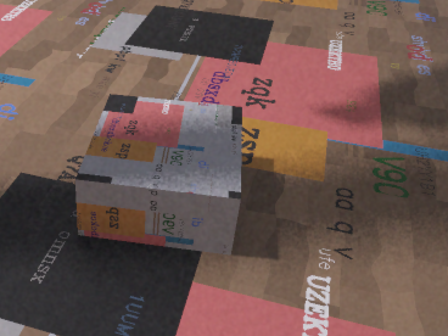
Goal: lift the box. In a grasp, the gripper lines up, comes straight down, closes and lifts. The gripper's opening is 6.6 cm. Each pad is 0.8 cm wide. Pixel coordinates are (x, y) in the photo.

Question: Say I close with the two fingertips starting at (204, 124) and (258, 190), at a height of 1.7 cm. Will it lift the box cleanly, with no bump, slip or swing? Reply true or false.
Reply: false
